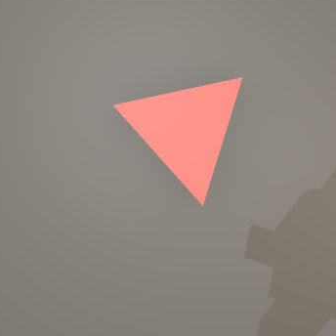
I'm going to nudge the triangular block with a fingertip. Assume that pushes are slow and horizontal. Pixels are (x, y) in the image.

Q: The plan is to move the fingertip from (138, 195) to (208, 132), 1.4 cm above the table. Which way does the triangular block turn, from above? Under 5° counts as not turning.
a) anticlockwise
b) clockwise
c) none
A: a
